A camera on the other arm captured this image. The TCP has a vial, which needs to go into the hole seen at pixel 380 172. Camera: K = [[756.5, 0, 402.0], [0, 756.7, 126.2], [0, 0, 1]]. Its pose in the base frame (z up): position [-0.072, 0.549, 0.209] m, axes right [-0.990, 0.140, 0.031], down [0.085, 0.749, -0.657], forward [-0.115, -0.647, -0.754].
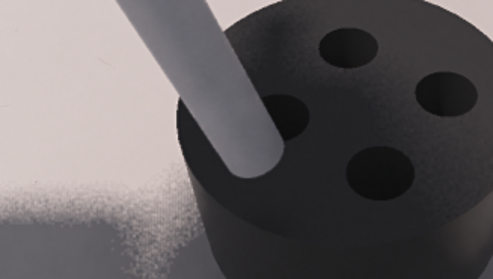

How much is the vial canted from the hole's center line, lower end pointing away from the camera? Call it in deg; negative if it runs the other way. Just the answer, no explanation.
0

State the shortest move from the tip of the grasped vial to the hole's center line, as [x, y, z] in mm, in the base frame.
[-30.6, -4.2, 0.0]

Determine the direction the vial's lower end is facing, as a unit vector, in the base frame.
[-0.24, 0.00, -0.97]

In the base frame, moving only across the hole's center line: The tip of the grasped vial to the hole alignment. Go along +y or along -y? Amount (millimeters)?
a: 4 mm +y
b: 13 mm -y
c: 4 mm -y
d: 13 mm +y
c

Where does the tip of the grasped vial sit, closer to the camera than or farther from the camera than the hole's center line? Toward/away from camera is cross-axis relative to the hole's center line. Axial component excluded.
Closer

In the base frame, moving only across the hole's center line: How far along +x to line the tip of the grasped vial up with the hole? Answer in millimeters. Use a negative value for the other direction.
-31

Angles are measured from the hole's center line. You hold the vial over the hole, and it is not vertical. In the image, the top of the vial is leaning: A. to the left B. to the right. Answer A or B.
A

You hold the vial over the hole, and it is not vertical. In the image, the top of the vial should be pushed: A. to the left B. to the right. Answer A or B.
B

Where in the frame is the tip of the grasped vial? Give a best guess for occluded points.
(256, 155)

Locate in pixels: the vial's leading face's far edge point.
(256, 134)

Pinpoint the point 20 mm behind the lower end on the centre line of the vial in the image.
(224, 101)

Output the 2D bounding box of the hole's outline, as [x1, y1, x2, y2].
[345, 145, 414, 200]

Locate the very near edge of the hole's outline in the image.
(384, 200)

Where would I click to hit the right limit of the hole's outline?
(414, 169)

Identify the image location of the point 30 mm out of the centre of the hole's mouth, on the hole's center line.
(381, 94)

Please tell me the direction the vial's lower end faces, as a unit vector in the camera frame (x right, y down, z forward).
[0.21, 0.61, 0.76]

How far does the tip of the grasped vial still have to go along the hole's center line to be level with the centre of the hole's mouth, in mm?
17 mm

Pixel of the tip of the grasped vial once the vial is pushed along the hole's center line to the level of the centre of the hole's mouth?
(264, 196)
